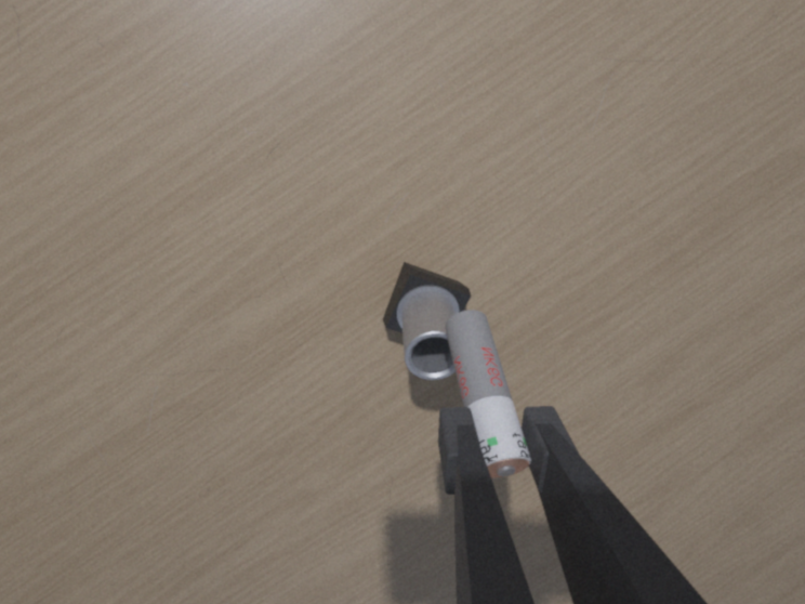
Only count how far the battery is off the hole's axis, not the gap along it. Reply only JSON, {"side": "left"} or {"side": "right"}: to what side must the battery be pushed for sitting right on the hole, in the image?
{"side": "left"}
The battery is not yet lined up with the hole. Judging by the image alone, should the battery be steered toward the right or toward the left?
Toward the left
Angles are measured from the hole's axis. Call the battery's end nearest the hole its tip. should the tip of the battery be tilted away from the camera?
yes
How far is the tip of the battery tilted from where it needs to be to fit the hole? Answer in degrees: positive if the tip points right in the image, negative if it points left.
-2°
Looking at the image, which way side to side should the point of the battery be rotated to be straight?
Right
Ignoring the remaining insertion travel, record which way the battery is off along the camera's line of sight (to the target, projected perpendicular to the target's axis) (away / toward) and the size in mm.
Toward, 14.7 mm
